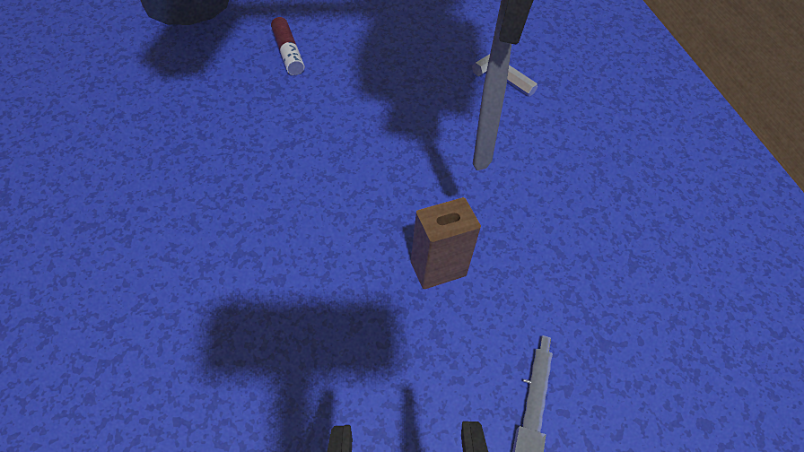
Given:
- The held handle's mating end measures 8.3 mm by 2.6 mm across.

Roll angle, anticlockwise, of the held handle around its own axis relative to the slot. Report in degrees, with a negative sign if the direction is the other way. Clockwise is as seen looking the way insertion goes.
-4
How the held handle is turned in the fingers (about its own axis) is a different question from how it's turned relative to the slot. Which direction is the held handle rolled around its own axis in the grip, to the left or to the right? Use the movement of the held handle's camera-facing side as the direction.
right
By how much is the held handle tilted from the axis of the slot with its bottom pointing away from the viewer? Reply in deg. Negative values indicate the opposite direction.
3
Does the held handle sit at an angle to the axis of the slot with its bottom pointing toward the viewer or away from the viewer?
away
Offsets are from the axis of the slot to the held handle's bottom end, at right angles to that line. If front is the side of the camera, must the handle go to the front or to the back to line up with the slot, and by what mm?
To the front, 20.2 mm.
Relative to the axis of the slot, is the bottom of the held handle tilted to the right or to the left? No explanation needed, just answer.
right
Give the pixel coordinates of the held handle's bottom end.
[481, 168]
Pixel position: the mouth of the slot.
[448, 219]
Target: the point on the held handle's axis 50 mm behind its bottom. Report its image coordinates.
[497, 69]
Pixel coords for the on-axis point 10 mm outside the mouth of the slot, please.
[451, 203]
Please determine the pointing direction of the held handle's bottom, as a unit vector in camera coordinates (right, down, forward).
[0.02, 0.54, 0.84]
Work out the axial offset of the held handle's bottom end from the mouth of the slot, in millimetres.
11.2 mm
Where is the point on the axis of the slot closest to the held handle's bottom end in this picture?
[451, 201]
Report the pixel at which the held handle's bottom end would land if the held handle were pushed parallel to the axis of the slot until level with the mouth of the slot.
[476, 185]
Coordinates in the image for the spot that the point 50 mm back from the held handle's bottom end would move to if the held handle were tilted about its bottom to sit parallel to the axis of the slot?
[506, 66]
